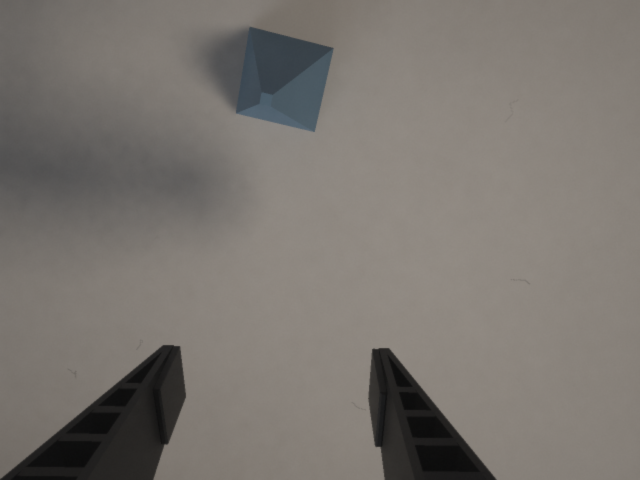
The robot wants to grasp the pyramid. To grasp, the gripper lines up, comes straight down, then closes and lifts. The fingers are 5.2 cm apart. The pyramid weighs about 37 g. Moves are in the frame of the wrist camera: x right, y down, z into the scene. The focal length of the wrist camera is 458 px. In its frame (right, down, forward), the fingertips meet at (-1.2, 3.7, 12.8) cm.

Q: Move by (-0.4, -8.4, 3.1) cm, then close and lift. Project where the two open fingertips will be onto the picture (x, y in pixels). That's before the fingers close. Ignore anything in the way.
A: (199, 103) and (349, 106)

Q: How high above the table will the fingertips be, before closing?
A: 5.8 cm

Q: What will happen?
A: It's held firmly, and lifts cleanly.
